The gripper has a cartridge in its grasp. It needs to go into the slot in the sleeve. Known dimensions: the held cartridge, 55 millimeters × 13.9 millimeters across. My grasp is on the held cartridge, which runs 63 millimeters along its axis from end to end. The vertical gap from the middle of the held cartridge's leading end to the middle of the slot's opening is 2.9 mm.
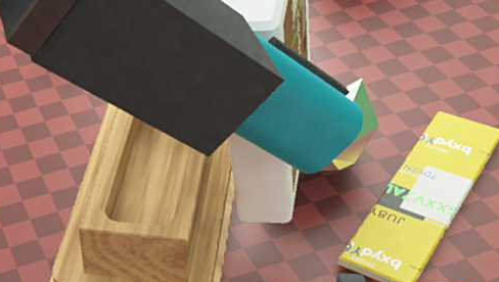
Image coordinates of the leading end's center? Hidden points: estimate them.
(276, 152)
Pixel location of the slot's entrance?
(154, 149)
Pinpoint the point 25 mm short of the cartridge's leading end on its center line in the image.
(271, 83)
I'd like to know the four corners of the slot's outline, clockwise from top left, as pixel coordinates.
(141, 86), (201, 90), (171, 224), (101, 217)
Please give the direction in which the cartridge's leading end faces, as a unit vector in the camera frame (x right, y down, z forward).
[0.23, 0.64, 0.73]
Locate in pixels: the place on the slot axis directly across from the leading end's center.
(154, 141)
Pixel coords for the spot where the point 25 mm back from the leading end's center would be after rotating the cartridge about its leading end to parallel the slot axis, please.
(284, 78)
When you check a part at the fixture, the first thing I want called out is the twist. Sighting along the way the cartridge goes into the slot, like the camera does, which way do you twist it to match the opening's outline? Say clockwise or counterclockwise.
counterclockwise
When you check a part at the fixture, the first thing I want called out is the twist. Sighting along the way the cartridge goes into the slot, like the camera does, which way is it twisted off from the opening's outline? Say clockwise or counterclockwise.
clockwise
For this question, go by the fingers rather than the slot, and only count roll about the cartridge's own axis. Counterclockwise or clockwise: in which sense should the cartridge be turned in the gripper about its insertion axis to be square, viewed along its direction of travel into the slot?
Counterclockwise
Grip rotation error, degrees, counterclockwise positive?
-27.3°
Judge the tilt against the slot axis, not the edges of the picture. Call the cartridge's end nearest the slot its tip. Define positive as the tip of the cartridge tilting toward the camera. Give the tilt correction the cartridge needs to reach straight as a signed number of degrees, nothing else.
3.6
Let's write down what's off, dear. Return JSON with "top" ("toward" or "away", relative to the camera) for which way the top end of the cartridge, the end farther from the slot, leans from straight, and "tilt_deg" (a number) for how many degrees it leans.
{"top": "toward", "tilt_deg": 3.6}
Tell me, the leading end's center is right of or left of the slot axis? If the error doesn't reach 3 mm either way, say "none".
right
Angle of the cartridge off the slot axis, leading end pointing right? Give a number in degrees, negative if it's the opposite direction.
7.8
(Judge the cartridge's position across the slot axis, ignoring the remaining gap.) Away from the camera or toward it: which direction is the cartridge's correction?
Away from the camera.
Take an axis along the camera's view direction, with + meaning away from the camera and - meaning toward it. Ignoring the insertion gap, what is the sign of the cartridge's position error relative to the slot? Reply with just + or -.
-
